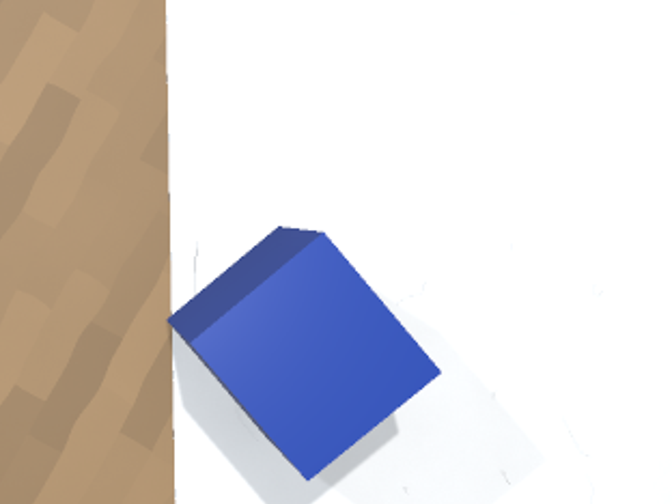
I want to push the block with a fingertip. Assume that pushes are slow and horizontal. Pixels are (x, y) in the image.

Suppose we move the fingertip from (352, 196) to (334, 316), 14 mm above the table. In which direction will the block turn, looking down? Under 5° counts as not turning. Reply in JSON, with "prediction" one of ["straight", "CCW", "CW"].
{"prediction": "CW"}
